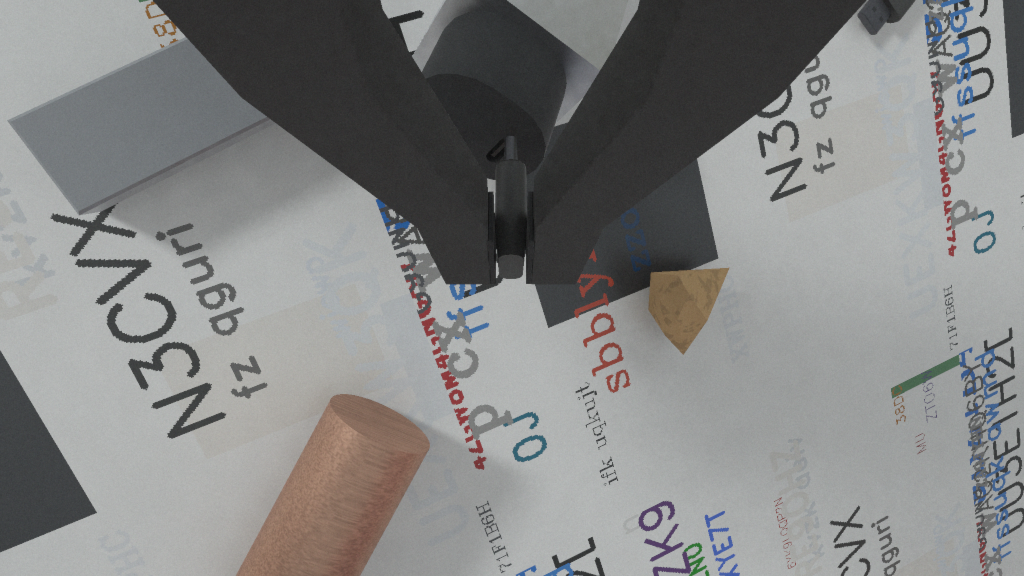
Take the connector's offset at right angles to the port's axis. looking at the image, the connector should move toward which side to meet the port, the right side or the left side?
the left side

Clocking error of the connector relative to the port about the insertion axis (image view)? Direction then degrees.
CCW 30 deg

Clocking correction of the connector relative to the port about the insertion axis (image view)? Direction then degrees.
CW 30 deg

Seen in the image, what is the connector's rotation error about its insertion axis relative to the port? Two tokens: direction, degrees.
anticlockwise 30

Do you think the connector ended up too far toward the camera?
Yes

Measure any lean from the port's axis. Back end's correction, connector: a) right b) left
b

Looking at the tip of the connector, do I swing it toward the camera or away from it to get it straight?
Away
